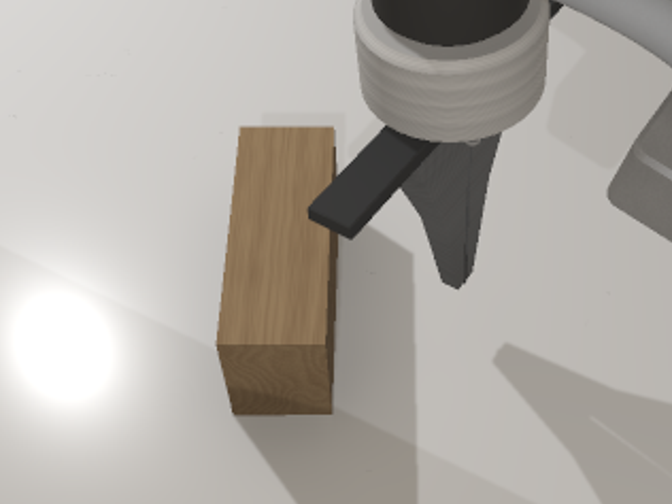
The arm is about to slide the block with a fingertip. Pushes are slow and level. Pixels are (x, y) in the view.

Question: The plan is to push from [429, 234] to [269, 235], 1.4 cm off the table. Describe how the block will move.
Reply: It slides, and turns counterclockwise by about 35° (seen from above).
